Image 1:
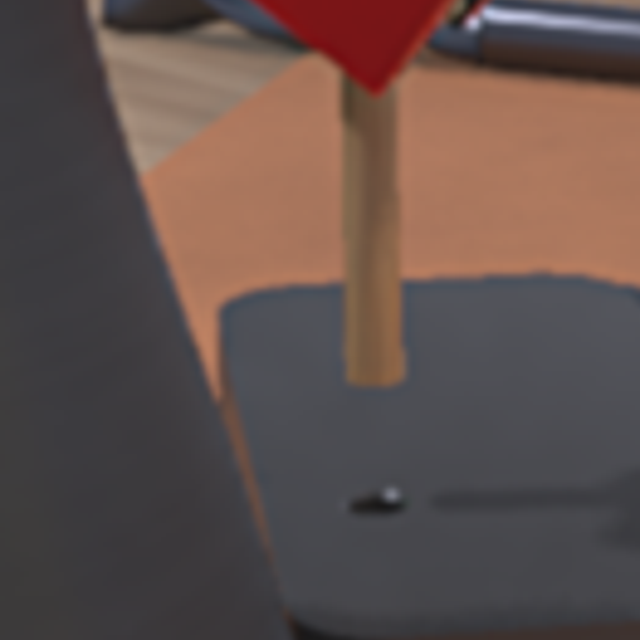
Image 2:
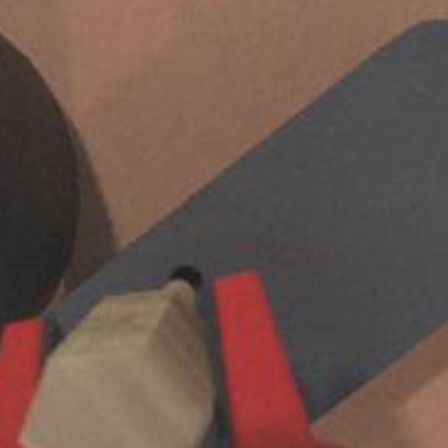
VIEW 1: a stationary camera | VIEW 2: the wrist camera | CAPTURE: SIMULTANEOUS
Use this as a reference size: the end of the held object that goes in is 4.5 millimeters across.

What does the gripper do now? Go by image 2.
It's lined up and straight, so push it straight in.
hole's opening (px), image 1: x=376, y=503
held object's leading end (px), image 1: x=374, y=377
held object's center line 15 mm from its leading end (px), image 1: x=370, y=198
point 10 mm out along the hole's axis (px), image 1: x=374, y=388
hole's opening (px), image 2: x=185, y=282
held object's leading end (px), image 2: x=178, y=296
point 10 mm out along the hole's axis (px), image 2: x=178, y=295
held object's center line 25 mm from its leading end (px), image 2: x=156, y=341
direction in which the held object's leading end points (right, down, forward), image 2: [0.01, -0.04, 1.00]
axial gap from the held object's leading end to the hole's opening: 10.9 mm
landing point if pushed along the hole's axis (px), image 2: x=185, y=281
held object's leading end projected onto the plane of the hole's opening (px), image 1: x=376, y=503
